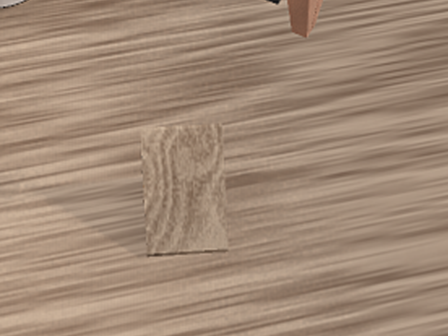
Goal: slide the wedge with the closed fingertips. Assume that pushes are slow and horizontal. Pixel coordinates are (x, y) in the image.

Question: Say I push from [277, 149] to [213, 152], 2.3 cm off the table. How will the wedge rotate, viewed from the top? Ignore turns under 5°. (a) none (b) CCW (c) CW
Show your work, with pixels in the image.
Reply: In the image, it goes mostly left.
The center of mass is at [183, 185]. Projected to the push's height, it's at [183, 177].
The push's line passes above the center of mass.
Pushing left, above the center of mass, turns it counterclockwise.
Answer: b
